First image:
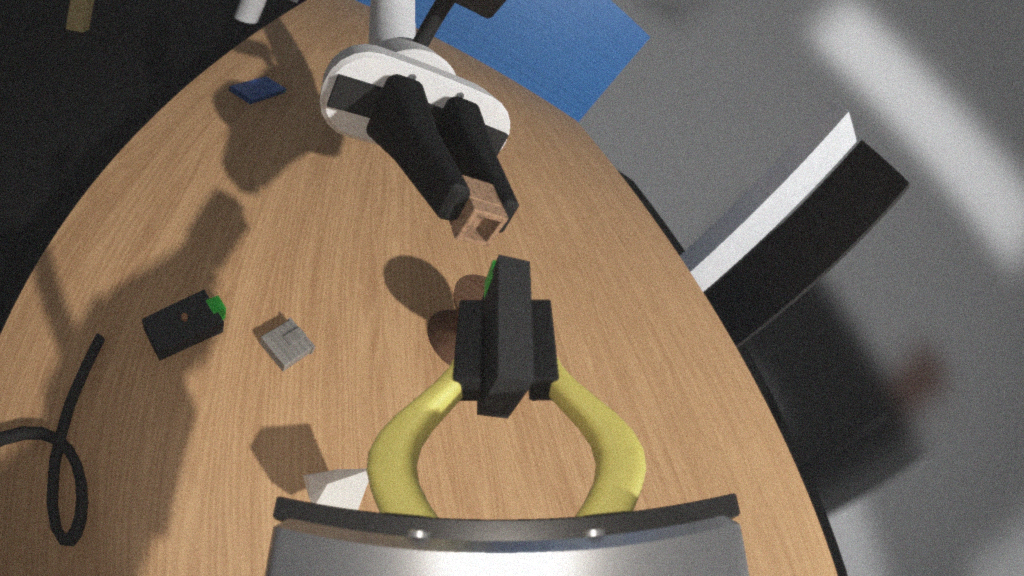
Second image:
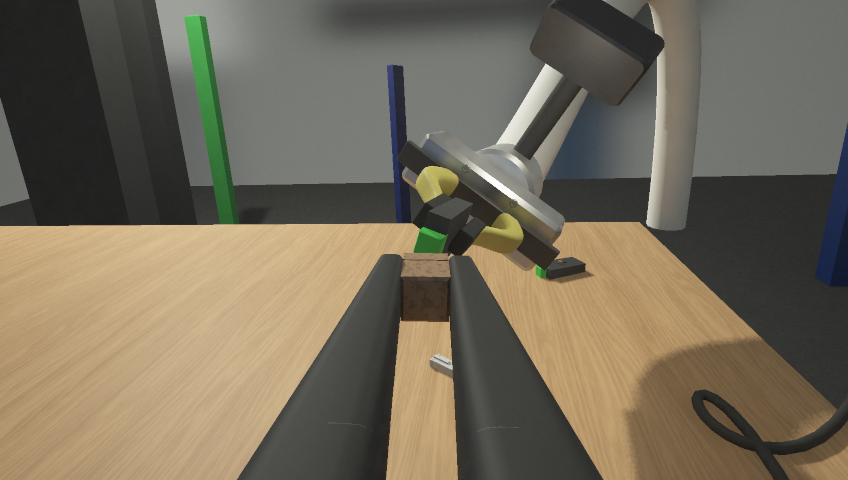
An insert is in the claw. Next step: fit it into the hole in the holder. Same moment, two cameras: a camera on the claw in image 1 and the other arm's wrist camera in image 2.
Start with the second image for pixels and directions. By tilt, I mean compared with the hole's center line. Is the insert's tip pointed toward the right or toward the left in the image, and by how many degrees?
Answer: Toward the left, 18.6°
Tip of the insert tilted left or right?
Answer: Left
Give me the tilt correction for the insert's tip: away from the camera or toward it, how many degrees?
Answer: Away from the camera, 2.5°
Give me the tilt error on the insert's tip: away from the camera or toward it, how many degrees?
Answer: Toward the camera, 2.5°
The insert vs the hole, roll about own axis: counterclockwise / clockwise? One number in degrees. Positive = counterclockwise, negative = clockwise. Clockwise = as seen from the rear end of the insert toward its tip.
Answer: 15.4
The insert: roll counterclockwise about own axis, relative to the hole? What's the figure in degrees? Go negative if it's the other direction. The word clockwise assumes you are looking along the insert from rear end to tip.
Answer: 15.4
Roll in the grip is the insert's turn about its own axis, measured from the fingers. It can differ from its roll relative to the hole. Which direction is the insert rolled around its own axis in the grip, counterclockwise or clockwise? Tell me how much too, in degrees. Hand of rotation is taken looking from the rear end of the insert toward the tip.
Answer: clockwise, 17.0°
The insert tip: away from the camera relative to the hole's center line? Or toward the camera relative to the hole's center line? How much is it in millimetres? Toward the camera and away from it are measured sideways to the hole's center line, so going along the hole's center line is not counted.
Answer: toward, 2.2 mm
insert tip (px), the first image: (503, 272)
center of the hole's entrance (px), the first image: (481, 229)
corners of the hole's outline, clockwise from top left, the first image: (476, 215), (501, 222), (486, 242), (462, 236)
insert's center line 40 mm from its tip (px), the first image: (503, 369)
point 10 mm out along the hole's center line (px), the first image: (488, 247)
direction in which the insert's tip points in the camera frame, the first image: [0.00, -0.71, 0.70]
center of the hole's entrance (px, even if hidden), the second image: (425, 273)
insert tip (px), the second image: (426, 246)
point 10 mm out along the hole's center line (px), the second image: (425, 263)
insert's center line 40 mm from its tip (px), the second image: (452, 225)
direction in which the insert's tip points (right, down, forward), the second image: [-0.34, 0.23, -0.91]
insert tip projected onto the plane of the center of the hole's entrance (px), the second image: (426, 267)
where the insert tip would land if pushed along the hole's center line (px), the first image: (484, 225)
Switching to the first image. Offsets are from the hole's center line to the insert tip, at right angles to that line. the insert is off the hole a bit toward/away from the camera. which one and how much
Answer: toward, 1.7 mm
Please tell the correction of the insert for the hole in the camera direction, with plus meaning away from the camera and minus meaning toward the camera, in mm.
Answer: +1.7 mm
